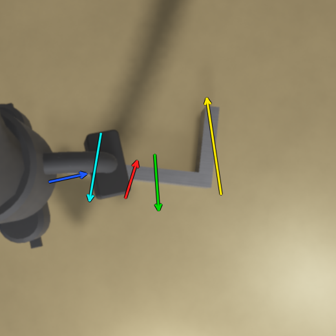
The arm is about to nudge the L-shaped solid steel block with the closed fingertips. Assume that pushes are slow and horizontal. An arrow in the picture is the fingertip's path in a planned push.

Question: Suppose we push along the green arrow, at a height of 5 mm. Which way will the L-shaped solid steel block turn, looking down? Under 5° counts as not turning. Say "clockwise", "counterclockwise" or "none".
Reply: none
